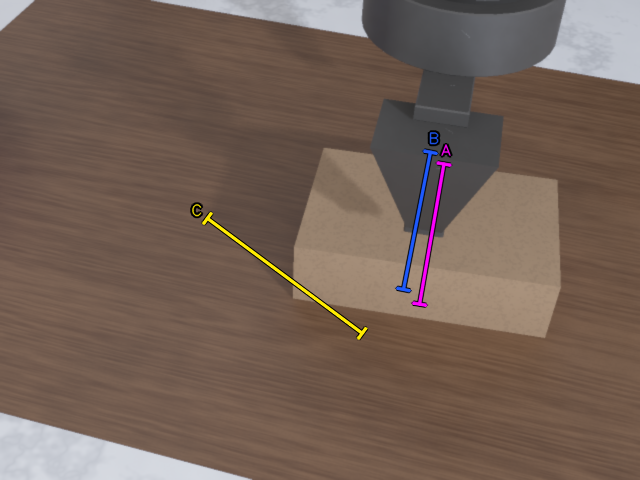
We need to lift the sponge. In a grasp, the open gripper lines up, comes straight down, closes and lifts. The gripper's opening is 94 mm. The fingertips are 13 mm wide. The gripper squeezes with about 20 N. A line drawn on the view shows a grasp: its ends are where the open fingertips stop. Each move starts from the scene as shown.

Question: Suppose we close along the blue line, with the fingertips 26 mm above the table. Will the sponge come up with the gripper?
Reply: Yes

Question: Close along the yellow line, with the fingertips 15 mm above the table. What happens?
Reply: A finger catches its edge, and pushes it aside.
